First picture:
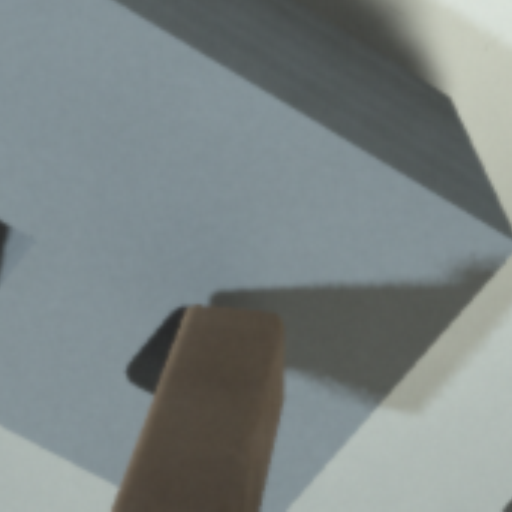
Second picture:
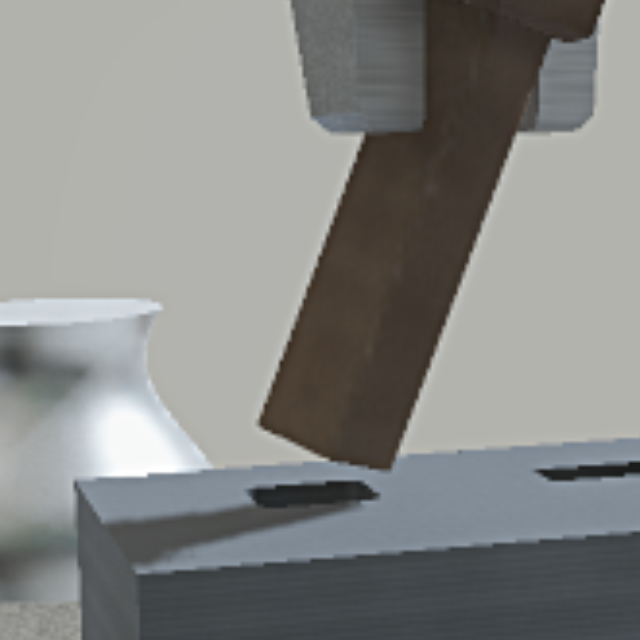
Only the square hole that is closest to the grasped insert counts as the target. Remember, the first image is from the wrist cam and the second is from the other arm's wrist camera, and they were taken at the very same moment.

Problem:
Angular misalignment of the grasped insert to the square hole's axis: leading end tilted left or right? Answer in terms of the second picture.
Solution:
Left
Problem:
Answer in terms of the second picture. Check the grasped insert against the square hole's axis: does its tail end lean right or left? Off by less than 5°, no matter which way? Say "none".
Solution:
Right
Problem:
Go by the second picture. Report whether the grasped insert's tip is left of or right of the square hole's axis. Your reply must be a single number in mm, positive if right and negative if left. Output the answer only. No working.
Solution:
1.0
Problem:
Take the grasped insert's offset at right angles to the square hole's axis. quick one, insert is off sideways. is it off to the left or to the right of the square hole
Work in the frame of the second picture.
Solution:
to the right
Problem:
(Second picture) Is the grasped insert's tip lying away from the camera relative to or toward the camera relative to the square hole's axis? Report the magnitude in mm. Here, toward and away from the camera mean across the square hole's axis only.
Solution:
4.6 mm toward
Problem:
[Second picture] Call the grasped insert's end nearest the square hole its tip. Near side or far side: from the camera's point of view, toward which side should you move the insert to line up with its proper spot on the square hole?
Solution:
Far side
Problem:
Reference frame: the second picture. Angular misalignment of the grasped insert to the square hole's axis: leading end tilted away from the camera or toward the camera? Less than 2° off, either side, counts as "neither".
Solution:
neither
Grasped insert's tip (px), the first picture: (234, 357)
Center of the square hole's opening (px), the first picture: (193, 362)
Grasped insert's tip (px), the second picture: (324, 448)
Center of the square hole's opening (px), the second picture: (312, 493)
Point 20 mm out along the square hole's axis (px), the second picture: (301, 215)
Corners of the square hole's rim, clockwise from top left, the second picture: (241, 488), (359, 479), (384, 499), (262, 509)
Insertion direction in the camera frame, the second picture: [0.02, 0.99, 0.13]
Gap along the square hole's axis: 4.0 mm
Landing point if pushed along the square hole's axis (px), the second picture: (326, 504)
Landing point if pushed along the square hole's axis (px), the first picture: (227, 320)
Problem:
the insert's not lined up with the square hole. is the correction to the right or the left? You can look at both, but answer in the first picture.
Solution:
to the left
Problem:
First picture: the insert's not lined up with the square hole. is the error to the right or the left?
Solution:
to the right
